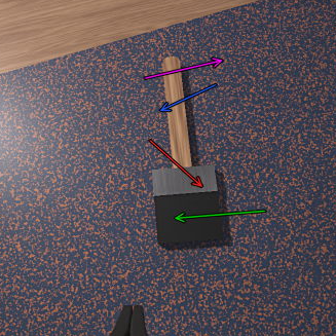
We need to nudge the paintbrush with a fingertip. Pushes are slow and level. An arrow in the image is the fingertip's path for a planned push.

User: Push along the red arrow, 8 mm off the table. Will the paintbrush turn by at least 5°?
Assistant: No.
